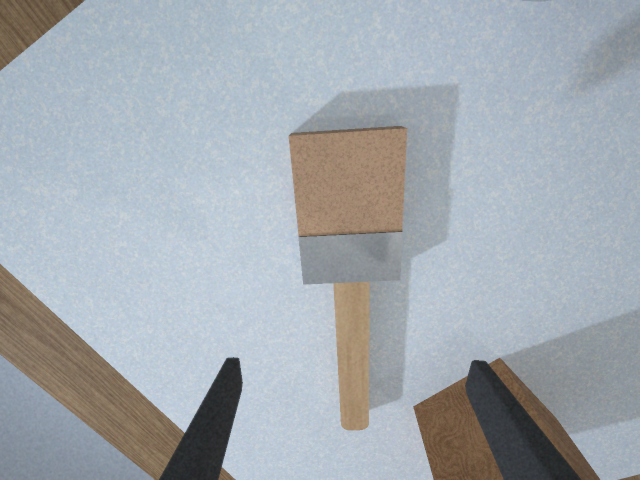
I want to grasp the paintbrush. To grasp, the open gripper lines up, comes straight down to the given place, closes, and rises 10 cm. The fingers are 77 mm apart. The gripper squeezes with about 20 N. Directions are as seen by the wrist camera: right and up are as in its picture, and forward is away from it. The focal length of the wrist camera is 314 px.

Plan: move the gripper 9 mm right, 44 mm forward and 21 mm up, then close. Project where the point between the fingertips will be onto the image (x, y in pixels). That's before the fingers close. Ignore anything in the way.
(363, 291)

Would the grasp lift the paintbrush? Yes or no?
No

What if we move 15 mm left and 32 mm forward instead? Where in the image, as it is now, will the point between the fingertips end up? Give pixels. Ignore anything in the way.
(311, 342)

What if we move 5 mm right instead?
(368, 372)

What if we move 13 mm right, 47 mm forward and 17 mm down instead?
(371, 366)
